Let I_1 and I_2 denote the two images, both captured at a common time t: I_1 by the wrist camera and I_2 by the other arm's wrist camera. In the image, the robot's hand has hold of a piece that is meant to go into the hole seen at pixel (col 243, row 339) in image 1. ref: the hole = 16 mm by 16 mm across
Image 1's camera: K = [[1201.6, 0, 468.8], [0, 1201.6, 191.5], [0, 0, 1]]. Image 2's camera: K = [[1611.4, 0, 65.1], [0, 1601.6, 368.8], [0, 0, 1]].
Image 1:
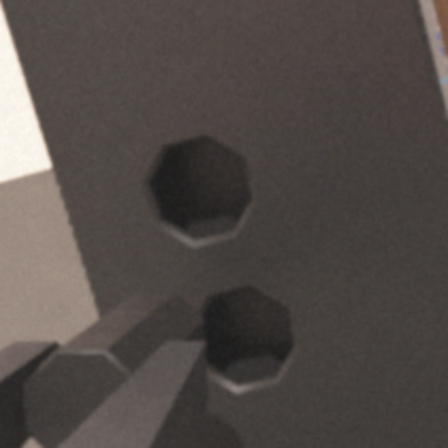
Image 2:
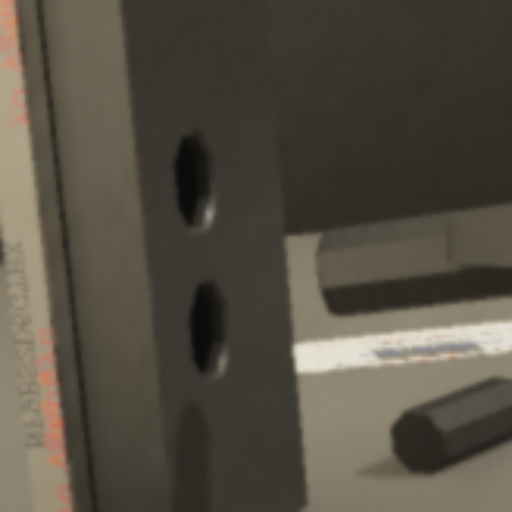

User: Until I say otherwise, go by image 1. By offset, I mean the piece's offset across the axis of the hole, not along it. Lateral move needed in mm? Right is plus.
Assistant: 7.6 mm

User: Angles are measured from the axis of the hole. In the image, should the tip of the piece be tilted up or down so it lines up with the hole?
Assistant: up

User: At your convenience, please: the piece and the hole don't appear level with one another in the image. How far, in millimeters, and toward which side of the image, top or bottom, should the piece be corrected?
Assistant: Toward the bottom, 8.1 mm

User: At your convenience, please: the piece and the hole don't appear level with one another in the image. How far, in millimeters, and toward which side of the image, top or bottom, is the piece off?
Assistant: Toward the top, 8.1 mm
